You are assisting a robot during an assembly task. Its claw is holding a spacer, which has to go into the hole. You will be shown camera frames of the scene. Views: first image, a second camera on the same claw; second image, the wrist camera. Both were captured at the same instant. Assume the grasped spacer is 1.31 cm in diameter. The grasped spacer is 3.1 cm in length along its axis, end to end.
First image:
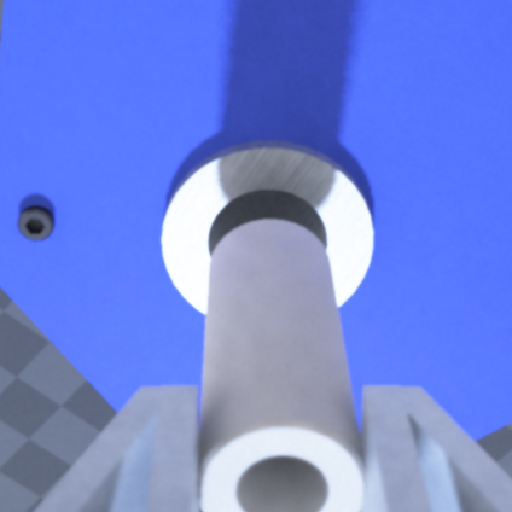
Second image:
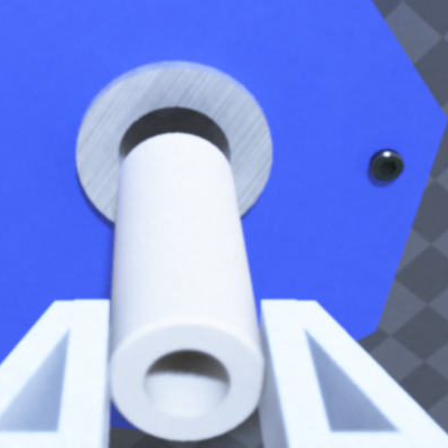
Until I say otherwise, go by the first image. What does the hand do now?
It's lined up and straight, so slide it straight in.
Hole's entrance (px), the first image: [267, 243]
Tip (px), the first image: [269, 273]
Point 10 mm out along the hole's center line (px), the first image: [270, 293]
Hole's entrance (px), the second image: [174, 157]
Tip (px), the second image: [175, 184]
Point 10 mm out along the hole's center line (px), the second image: [176, 202]
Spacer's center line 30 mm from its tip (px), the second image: [186, 376]
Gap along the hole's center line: 6.2 mm
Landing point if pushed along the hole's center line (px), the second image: [173, 157]
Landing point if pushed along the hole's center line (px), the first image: [268, 243]
